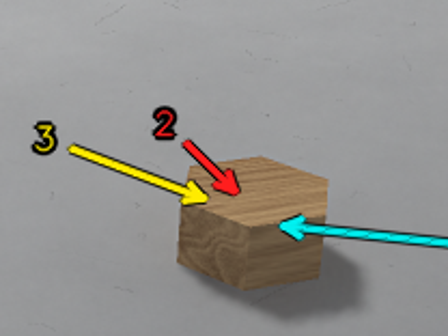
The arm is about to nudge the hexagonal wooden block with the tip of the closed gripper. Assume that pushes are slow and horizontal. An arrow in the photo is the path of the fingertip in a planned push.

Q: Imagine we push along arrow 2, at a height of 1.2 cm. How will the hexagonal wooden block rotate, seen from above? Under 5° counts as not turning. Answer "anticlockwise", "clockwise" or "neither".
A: neither
